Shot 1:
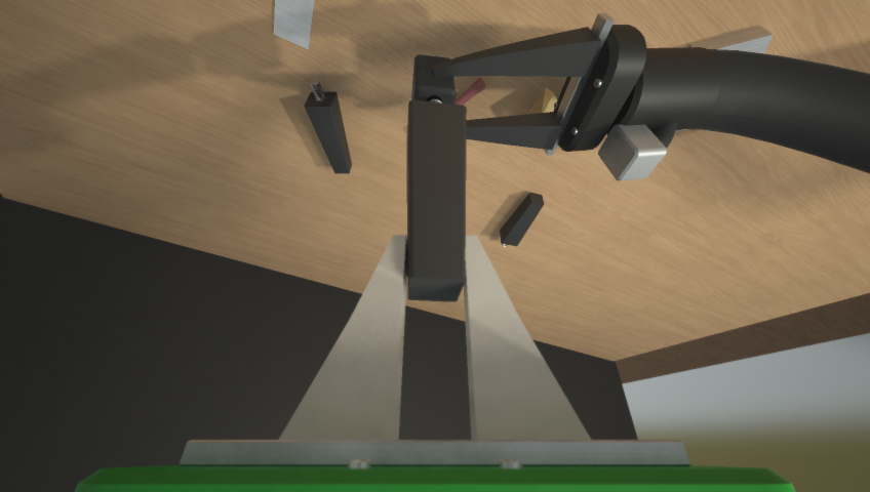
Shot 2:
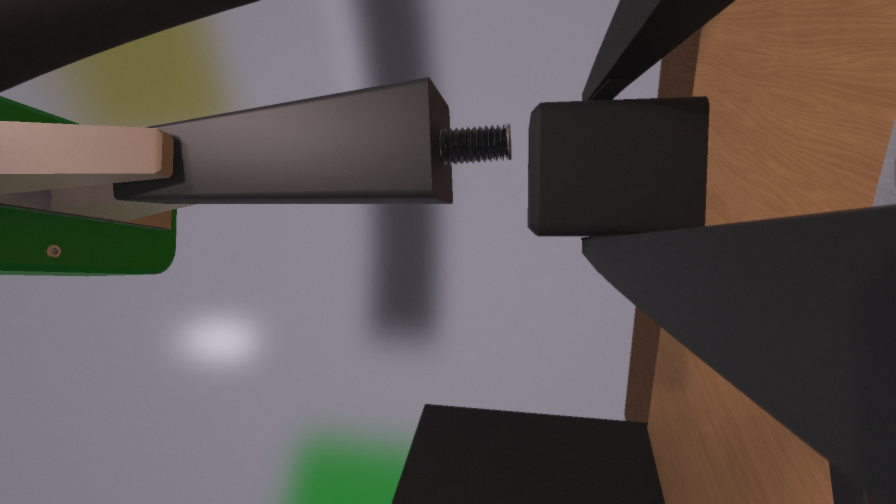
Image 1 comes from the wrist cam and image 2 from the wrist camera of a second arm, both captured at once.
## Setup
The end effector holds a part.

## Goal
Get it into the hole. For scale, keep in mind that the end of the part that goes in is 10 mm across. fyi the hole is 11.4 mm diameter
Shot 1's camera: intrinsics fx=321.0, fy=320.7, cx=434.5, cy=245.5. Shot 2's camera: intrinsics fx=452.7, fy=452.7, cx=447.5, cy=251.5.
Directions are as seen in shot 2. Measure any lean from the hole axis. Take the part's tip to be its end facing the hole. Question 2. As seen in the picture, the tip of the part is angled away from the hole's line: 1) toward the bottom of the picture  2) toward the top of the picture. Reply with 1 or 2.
2
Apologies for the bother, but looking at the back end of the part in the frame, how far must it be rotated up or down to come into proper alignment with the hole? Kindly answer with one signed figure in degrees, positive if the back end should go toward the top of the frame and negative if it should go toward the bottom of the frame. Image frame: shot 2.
+3°
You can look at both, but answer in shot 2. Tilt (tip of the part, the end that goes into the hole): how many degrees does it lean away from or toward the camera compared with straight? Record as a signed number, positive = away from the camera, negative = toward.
-2°
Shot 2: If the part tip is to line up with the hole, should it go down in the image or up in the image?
Down
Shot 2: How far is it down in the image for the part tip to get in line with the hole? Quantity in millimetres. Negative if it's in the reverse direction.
2
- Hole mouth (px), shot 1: (433, 104)
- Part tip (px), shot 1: (435, 106)
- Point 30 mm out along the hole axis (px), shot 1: (435, 136)
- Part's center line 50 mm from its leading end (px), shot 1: (435, 168)
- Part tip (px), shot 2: (510, 142)
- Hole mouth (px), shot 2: (529, 148)
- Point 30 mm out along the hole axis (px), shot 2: (419, 150)
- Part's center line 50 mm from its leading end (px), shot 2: (335, 155)
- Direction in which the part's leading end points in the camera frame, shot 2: [0.98, -0.03, -0.18]
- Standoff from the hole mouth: 5 mm
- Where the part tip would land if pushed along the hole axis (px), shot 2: (529, 141)
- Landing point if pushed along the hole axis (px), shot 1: (434, 102)
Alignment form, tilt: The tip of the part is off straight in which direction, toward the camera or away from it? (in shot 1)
The tip is off straight by 2° toward the camera.
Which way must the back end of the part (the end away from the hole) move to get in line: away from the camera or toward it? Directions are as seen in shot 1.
Toward it
